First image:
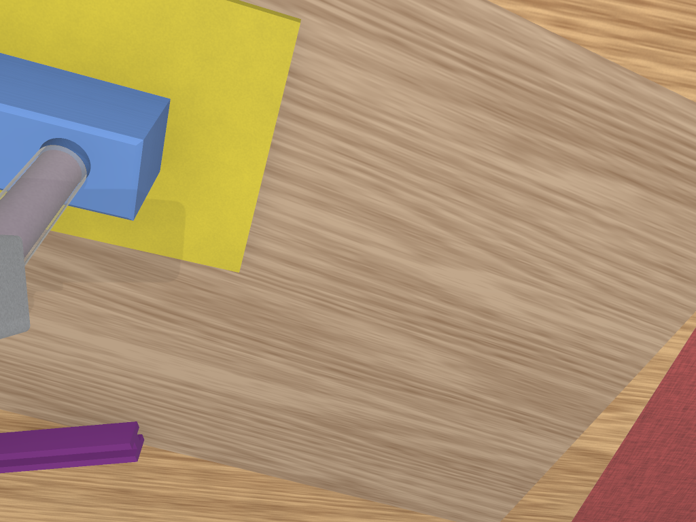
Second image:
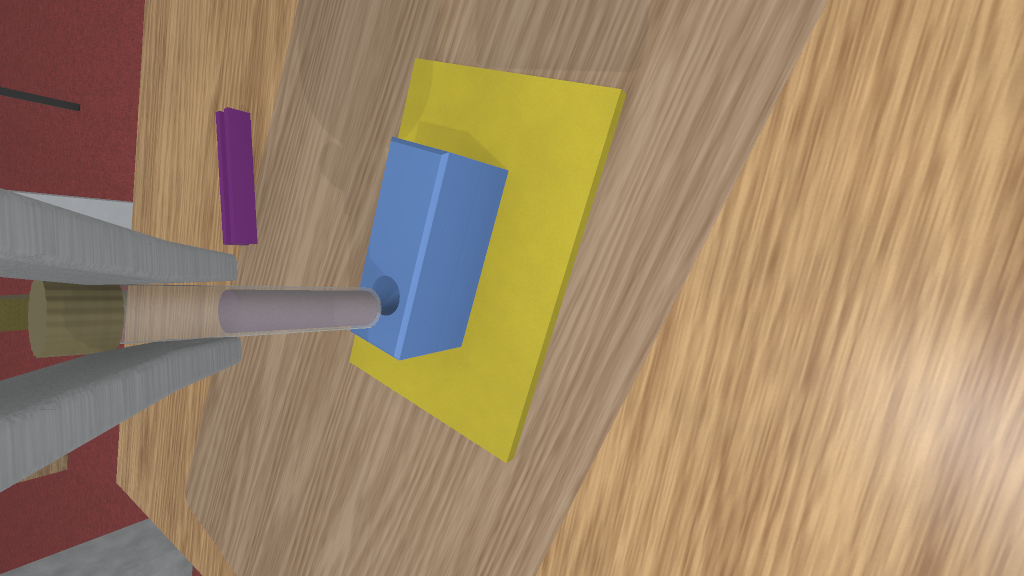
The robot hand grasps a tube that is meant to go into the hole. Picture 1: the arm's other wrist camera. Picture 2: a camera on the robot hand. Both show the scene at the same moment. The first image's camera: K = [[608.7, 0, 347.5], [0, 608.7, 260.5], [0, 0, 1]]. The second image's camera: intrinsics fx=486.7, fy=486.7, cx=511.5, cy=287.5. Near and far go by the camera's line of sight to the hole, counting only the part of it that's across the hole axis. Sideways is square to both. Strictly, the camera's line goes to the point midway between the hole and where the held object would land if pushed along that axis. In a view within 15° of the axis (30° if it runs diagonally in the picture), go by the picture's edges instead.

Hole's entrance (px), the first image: [64, 161]
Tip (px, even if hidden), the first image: [62, 166]
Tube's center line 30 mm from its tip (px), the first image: [16, 223]
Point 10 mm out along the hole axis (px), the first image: [52, 175]
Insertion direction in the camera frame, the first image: [-0.03, -0.55, 0.84]
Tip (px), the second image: [369, 307]
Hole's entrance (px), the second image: [385, 295]
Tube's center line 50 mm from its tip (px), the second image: [224, 311]
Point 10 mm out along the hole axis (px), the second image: [365, 297]
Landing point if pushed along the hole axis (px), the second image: [390, 305]
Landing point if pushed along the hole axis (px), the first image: [74, 152]

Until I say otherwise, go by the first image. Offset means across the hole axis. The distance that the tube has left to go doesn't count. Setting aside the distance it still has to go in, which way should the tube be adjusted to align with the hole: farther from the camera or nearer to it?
Farther

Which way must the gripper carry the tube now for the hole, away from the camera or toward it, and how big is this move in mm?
Away from the camera, 4.9 mm.

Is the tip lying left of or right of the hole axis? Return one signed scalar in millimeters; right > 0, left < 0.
0.3

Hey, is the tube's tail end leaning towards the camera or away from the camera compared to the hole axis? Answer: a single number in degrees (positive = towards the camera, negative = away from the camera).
-5

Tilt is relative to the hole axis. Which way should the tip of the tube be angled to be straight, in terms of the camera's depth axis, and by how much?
Away from the camera, 5°

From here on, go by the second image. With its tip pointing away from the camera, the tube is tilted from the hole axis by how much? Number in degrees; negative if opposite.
-4

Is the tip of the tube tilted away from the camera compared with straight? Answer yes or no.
no

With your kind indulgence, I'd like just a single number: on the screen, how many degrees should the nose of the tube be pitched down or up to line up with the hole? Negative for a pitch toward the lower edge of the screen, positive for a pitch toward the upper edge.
+3°
